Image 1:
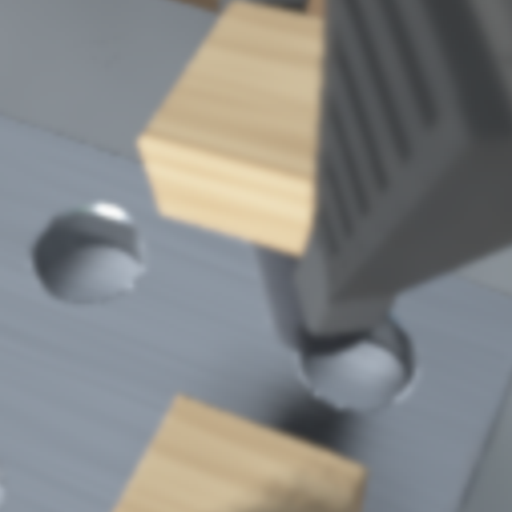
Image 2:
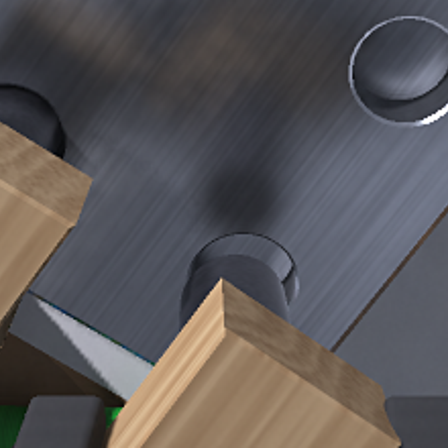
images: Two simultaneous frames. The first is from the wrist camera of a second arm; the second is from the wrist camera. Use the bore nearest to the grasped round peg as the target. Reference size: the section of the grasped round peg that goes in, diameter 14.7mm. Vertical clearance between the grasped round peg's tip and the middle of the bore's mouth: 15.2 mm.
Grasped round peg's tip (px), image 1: [324, 309]
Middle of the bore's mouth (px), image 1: [358, 355]
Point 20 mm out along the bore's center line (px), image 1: [369, 275]
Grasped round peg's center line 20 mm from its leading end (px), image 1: [305, 212]
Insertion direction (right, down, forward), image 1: [0.02, 0.54, 0.84]
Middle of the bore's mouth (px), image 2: [242, 283]
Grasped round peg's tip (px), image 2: [233, 305]
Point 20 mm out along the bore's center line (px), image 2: [238, 363]
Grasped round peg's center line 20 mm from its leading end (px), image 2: [238, 375]
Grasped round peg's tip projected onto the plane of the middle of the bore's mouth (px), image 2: [237, 250]
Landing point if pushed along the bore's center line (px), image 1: [319, 368]

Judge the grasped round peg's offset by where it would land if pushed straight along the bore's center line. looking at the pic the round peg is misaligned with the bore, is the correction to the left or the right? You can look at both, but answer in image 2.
to the right

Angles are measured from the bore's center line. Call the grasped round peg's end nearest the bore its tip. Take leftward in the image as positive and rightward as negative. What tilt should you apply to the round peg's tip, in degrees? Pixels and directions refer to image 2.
-4°

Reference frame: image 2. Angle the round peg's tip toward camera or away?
toward

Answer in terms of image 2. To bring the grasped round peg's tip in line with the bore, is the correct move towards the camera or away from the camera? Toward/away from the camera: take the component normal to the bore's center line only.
Away

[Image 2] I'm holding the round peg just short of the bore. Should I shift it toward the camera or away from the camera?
I should shift it away from the camera.
